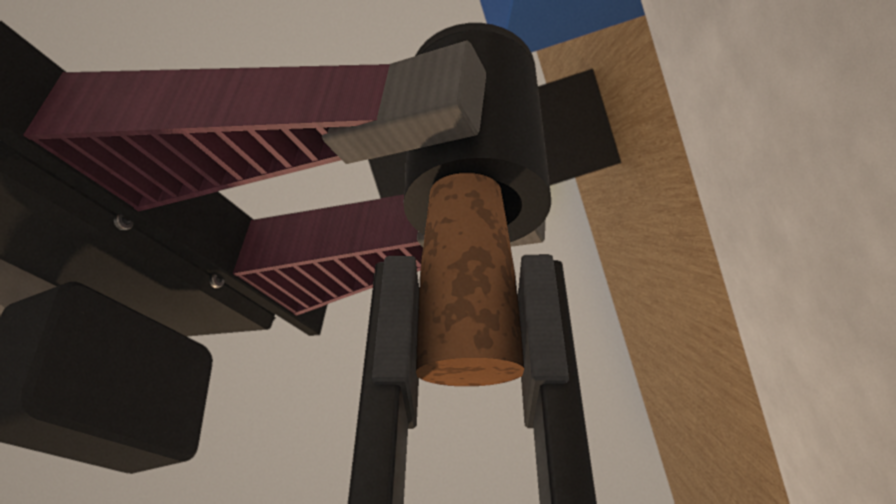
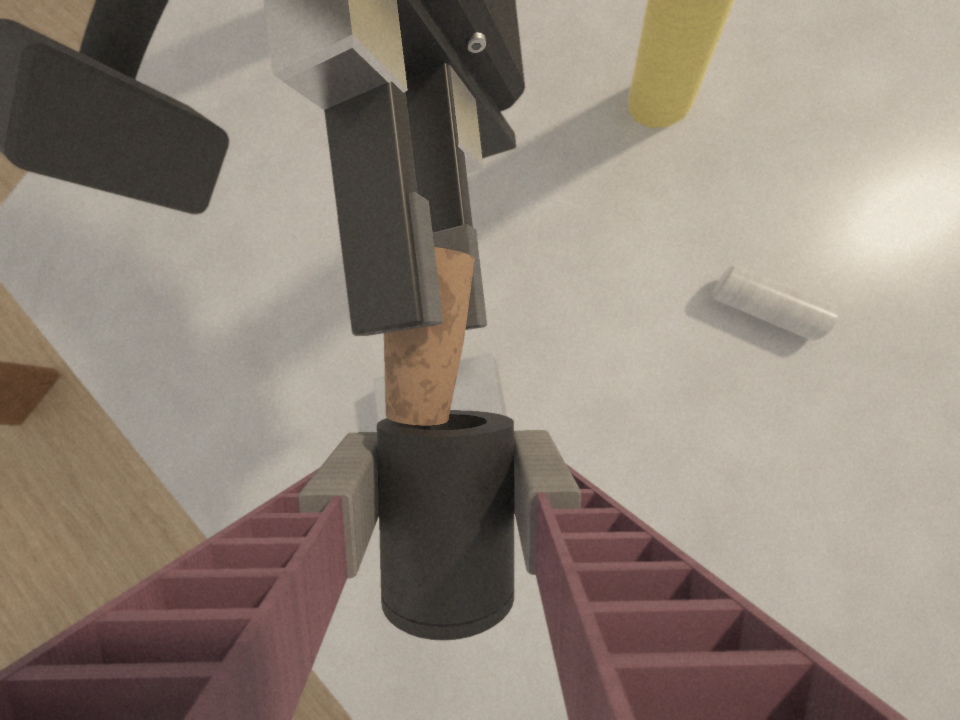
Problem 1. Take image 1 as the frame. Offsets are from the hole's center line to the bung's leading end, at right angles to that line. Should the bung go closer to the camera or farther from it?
Farther

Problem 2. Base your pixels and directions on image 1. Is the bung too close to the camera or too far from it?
Too close

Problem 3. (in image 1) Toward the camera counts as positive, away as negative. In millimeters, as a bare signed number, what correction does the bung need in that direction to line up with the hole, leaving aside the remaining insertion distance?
-6.3

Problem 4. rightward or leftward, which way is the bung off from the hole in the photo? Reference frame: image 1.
leftward

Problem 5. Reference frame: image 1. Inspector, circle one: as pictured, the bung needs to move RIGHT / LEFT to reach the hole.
Right

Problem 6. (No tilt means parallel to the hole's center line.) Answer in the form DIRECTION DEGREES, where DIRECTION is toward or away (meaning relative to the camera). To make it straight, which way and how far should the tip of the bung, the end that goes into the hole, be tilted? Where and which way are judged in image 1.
away 7

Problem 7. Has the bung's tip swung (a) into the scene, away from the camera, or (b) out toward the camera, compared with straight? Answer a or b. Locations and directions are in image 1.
b

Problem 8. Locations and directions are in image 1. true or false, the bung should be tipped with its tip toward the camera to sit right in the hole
false
